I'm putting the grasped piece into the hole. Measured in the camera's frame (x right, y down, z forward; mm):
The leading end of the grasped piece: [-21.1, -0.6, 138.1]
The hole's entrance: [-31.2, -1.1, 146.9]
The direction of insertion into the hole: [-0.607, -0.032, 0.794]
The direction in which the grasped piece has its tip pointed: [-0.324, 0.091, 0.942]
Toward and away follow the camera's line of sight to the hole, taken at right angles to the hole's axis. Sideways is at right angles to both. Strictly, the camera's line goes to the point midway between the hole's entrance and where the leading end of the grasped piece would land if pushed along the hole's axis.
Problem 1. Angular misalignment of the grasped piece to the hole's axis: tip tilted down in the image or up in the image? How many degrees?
6° down

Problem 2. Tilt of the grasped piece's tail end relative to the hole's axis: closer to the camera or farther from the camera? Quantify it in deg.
19° closer

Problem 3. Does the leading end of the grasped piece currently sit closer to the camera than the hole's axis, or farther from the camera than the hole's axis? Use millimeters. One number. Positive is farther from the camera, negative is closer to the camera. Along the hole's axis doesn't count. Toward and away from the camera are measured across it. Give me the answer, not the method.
2.7
